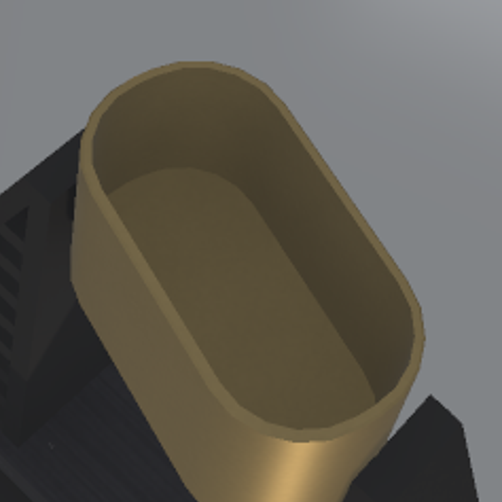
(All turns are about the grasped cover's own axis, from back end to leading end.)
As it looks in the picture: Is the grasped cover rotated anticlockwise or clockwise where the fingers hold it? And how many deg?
16° clockwise
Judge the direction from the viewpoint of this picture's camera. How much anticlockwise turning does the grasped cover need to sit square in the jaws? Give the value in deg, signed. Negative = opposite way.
16
